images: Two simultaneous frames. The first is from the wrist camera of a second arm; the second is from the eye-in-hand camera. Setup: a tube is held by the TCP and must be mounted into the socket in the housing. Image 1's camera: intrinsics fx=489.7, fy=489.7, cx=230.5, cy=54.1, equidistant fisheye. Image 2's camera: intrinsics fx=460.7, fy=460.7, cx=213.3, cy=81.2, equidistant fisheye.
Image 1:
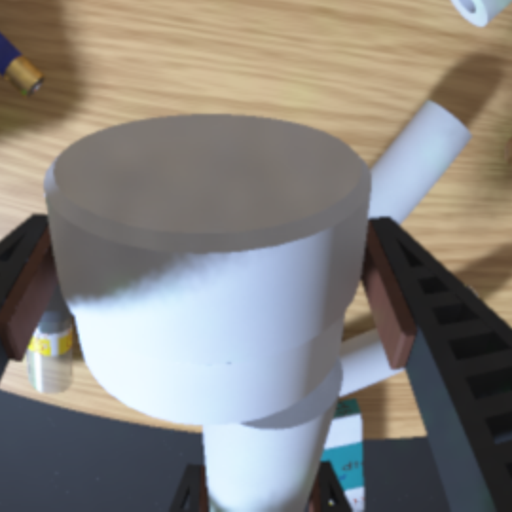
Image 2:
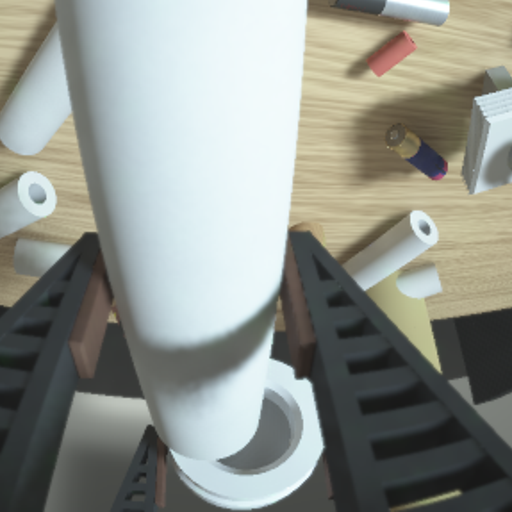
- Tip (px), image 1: [271, 371]
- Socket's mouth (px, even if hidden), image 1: [211, 326]
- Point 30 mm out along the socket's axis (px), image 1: [214, 424]
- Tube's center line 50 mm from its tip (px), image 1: [260, 473]
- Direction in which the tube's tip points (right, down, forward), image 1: [0.00, -0.96, -0.28]
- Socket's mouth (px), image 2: [247, 424]
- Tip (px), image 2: [206, 413]
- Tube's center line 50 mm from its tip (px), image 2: [198, 312]
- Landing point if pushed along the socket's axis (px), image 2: [207, 424]
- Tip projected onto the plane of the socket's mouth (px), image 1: [274, 325]

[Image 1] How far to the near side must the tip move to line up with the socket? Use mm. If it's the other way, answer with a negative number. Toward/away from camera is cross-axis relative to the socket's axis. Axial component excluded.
0.6

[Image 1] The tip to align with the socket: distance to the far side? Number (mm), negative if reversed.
-0.6

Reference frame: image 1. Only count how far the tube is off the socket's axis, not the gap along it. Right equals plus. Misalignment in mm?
11.3 mm

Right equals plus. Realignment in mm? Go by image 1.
-11.3 mm

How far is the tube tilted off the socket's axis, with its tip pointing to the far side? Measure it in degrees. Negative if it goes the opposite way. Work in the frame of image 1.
-7

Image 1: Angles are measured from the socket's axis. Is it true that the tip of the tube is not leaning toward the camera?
No
